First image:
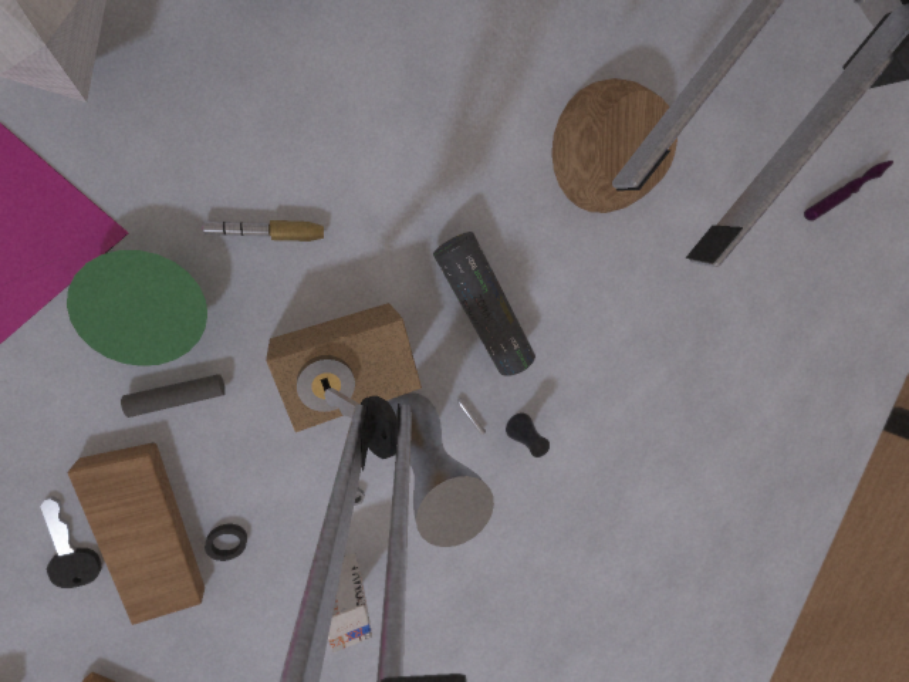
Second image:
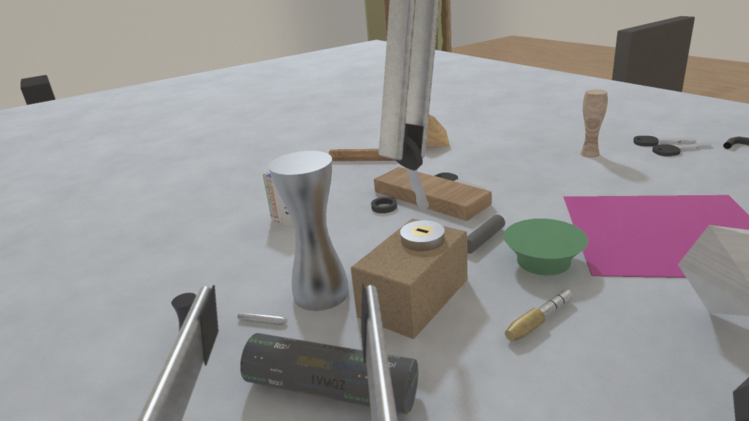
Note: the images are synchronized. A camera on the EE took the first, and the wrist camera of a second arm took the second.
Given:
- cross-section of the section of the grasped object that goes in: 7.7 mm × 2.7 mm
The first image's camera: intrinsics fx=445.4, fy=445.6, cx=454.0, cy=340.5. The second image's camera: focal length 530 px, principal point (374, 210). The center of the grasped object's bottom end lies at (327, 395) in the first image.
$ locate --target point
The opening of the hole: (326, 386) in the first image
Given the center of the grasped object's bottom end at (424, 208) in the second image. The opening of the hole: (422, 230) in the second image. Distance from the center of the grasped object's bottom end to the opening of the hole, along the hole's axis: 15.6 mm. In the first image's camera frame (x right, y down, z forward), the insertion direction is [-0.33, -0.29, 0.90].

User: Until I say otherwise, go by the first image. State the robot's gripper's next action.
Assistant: Swing the grasped object's rear end 20.9 degrees left and 2.5 degrees away from the camera, pivoting on its tip. Roll it 14.0 degrees counterclockwise, as seen from its rear end. Shift the grasped object 0.2 cm away from the camera. Then push it straight in.
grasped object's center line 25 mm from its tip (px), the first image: (353, 411)
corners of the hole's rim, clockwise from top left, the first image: (320, 379), (327, 377), (332, 392), (325, 394)
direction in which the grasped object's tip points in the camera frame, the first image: [-0.64, -0.17, 0.75]
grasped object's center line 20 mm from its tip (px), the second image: (415, 184)
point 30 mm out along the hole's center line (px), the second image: (419, 186)
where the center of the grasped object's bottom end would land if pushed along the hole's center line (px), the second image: (425, 231)
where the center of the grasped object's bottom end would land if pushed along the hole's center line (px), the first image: (325, 382)

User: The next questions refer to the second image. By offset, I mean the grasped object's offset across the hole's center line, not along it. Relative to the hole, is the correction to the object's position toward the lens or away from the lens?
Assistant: Away from the lens

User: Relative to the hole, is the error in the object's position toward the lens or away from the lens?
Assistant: Toward the lens

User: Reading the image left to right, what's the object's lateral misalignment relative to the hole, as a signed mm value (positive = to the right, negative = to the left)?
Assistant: +2 mm
